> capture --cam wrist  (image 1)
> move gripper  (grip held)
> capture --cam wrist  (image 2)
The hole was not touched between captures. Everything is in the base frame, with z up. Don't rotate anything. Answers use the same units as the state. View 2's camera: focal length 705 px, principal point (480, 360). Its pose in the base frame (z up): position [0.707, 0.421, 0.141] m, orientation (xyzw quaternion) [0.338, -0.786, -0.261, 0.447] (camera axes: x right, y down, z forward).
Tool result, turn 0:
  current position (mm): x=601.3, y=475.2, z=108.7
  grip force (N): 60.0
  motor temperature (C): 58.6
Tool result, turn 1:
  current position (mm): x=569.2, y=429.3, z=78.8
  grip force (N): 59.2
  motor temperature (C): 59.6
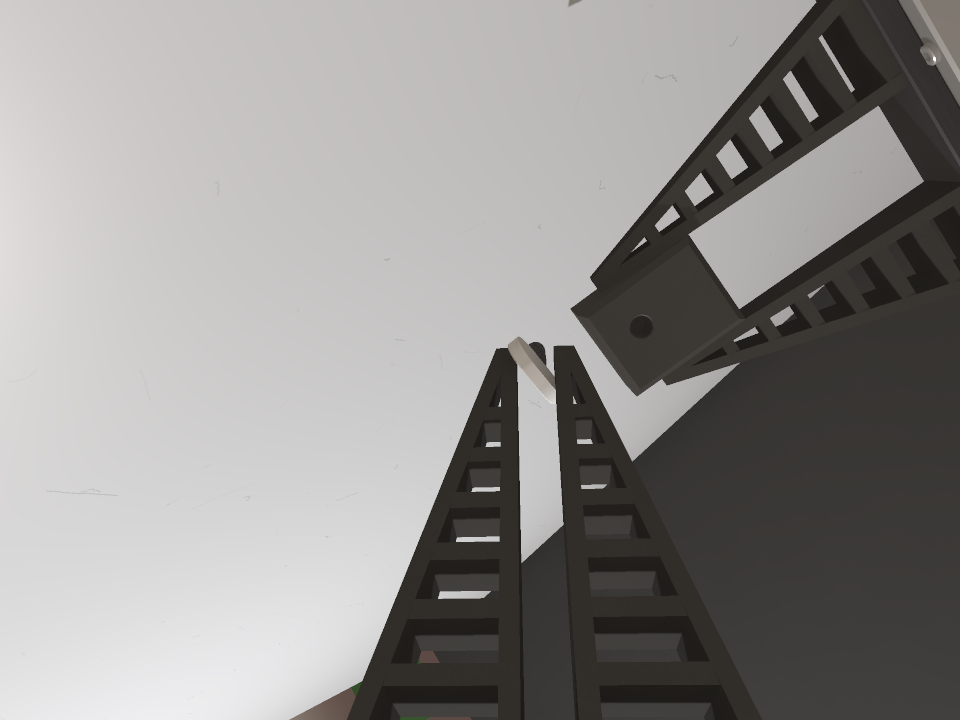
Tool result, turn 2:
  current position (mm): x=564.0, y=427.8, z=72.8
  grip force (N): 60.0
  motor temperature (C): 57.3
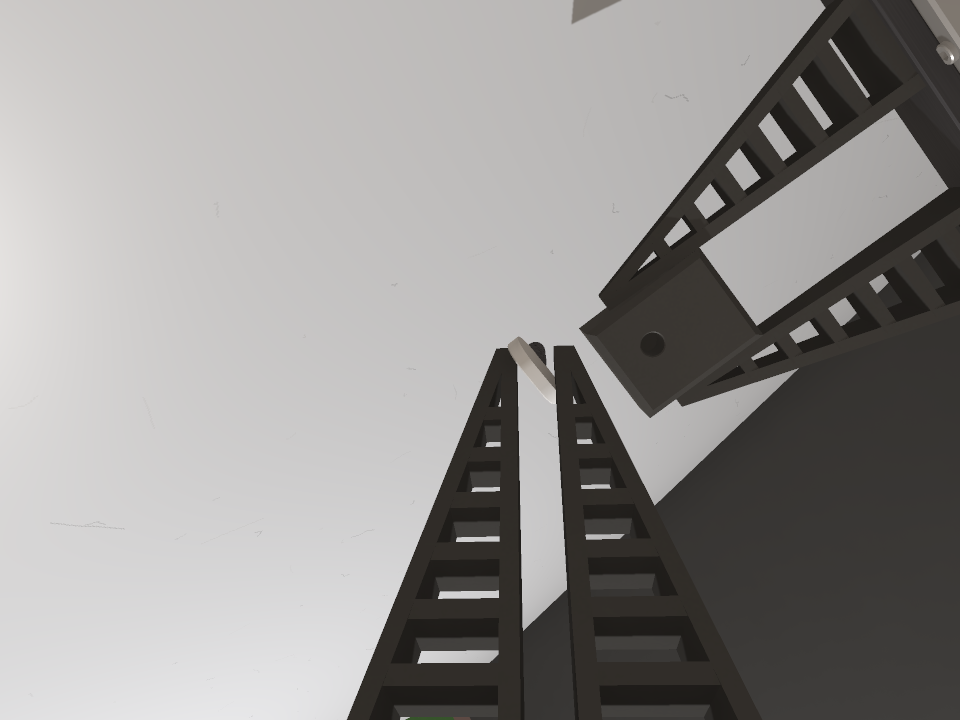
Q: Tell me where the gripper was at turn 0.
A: x=601.3, y=475.2, z=108.7
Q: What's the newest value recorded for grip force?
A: 60.0 N
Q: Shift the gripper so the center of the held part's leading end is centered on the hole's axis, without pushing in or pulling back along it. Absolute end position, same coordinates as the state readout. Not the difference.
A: x=554.6, y=404.8, z=87.1
